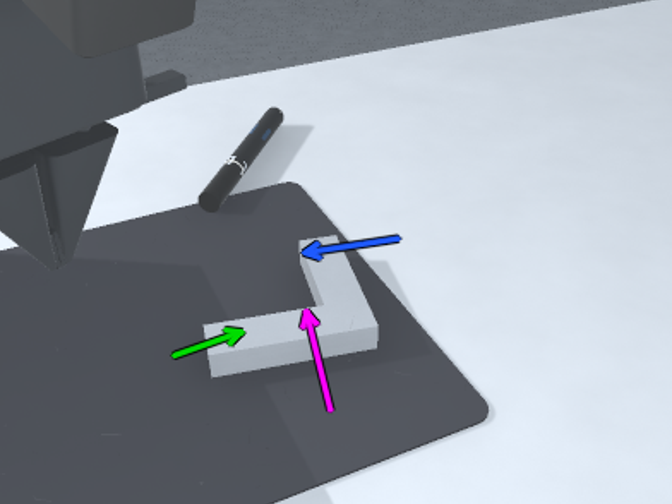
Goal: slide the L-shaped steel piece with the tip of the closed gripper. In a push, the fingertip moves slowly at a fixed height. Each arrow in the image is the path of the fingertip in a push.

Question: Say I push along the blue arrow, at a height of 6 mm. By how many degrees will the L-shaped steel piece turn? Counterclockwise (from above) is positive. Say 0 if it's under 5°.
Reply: 21
